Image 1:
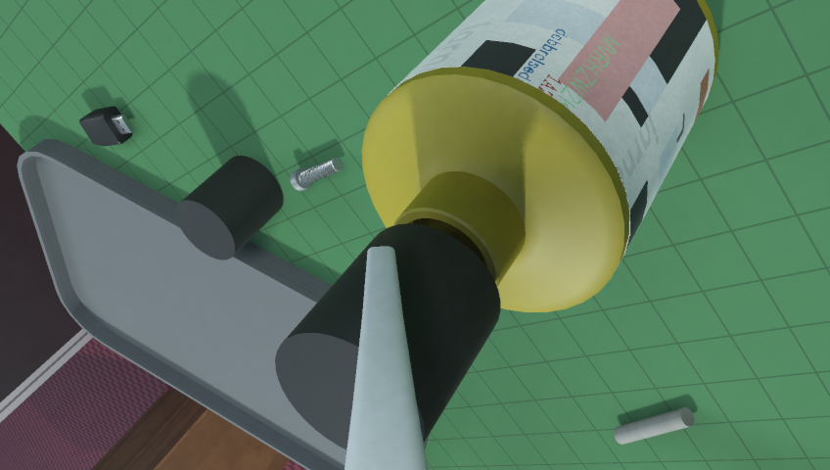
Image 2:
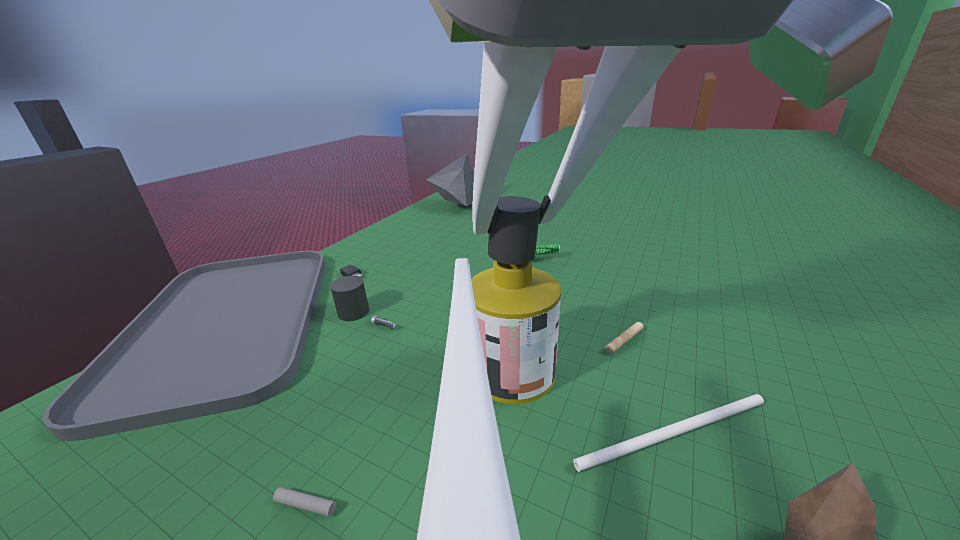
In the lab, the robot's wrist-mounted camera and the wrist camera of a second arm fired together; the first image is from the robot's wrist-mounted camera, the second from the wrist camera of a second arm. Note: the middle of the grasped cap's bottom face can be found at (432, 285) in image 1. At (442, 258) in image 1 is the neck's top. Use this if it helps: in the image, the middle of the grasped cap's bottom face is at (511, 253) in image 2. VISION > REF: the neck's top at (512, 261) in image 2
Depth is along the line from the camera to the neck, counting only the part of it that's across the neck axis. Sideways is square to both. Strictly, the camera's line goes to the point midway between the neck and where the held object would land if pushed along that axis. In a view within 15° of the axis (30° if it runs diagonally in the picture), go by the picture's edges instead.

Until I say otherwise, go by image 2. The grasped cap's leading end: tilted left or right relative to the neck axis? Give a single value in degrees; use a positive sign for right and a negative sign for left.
-4
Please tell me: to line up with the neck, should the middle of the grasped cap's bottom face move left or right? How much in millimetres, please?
0.9 mm right
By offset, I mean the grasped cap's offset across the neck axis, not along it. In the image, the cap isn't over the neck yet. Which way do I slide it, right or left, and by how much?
Right, 0.9 mm
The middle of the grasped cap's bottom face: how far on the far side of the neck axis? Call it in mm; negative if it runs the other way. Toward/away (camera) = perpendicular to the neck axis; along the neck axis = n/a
-1.4
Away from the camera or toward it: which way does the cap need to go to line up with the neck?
away
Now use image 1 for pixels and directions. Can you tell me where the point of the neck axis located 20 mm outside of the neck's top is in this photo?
(387, 331)
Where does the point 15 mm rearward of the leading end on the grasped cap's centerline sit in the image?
(392, 338)
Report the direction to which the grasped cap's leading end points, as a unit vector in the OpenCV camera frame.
[0.46, -0.56, 0.69]
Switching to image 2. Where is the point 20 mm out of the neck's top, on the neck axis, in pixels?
(512, 229)
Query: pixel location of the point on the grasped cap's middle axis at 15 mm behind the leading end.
(513, 229)
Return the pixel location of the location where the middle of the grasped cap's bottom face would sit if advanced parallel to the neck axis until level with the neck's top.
(511, 262)
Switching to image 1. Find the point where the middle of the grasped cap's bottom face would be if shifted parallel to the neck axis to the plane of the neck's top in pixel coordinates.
(446, 265)
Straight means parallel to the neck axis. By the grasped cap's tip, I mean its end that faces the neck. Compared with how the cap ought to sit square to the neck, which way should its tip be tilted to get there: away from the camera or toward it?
Toward it
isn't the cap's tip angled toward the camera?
no
